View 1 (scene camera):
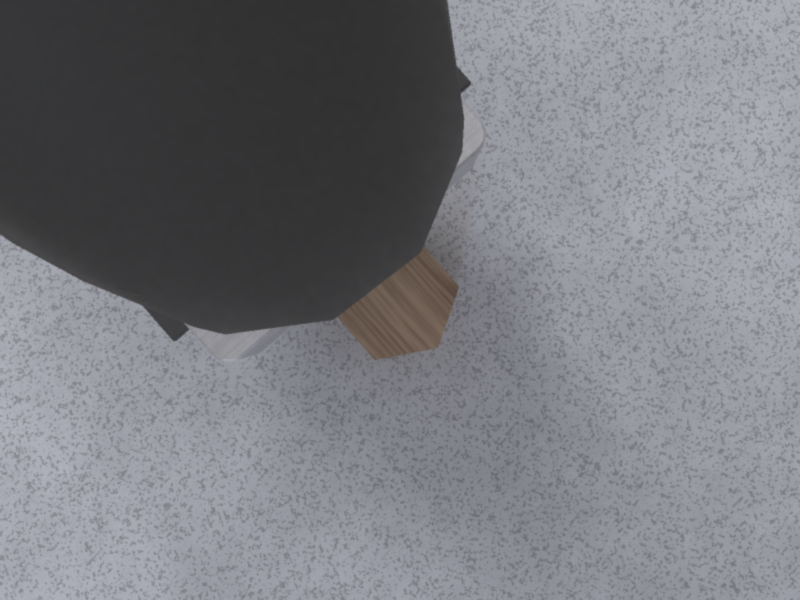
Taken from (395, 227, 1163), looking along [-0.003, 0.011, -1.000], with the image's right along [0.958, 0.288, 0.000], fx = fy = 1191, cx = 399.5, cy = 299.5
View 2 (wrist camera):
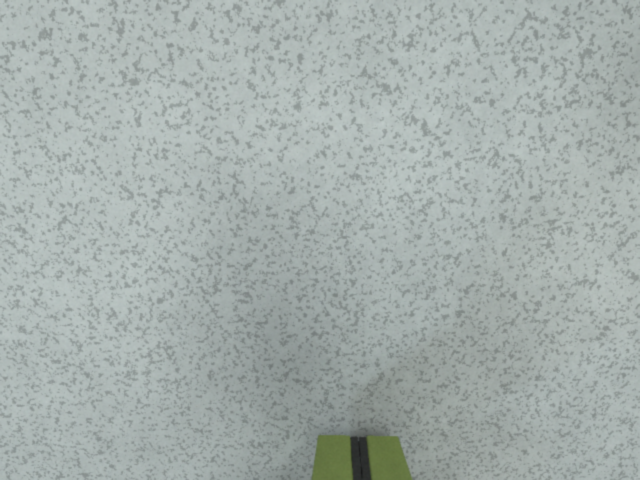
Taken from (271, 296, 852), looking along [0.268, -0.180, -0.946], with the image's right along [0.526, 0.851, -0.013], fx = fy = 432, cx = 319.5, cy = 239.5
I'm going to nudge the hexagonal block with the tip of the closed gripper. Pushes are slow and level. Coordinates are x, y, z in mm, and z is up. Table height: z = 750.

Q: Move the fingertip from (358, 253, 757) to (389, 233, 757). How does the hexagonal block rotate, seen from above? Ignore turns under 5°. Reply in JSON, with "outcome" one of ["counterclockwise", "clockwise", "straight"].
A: {"outcome": "straight"}
